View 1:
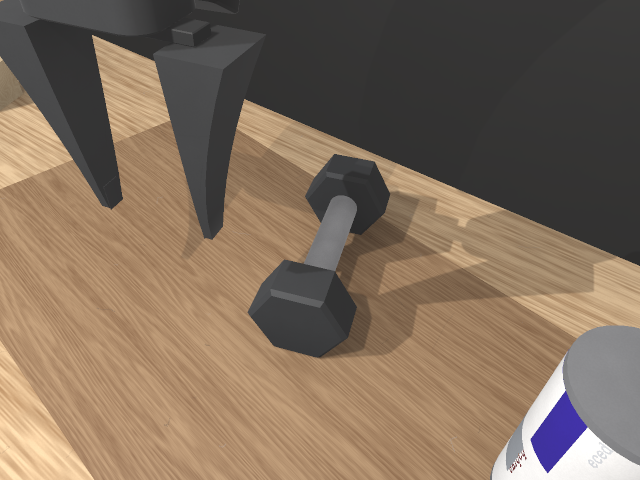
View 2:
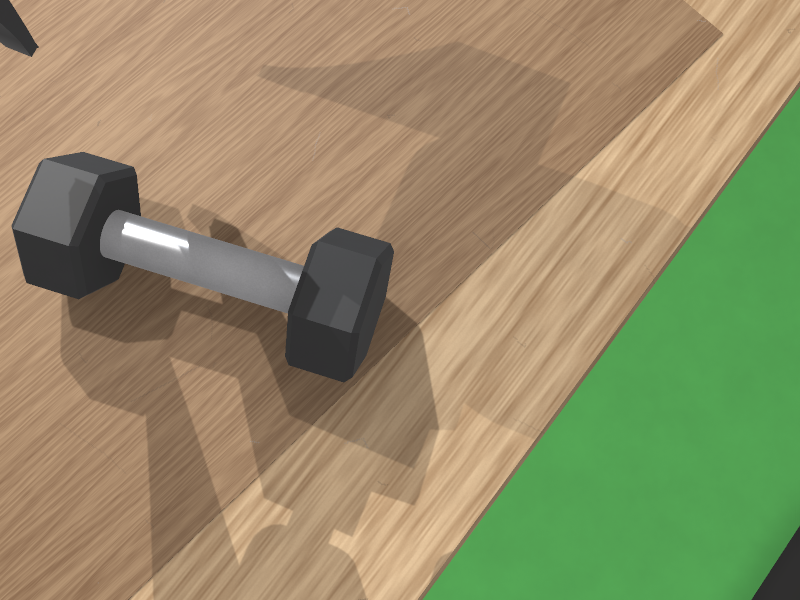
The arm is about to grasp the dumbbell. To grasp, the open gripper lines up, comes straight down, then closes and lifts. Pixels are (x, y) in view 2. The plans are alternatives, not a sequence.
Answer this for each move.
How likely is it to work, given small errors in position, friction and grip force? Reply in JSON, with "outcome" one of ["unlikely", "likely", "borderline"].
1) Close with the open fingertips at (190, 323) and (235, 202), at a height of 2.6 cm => {"outcome": "likely"}
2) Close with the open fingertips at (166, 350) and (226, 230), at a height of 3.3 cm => {"outcome": "borderline"}
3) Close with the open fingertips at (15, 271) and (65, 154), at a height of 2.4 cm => {"outcome": "unlikely"}
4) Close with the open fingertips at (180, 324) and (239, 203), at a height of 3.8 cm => {"outcome": "unlikely"}
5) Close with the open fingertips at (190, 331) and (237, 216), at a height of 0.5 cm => {"outcome": "likely"}
